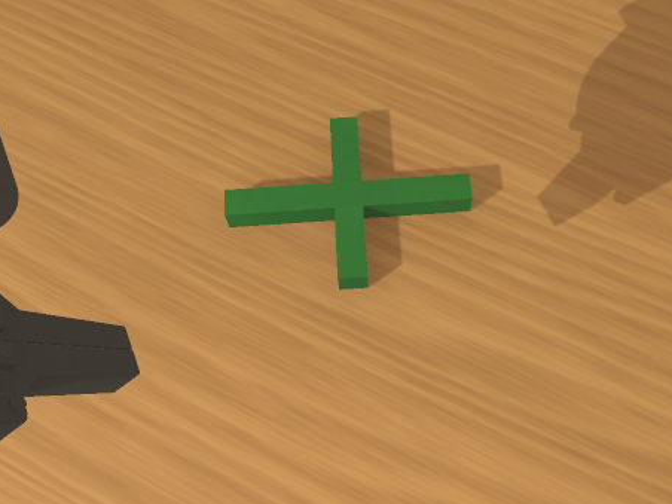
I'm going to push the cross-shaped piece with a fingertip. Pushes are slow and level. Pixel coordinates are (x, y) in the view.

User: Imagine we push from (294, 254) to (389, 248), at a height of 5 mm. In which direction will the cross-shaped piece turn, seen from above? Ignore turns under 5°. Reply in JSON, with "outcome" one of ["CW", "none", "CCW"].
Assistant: {"outcome": "CCW"}
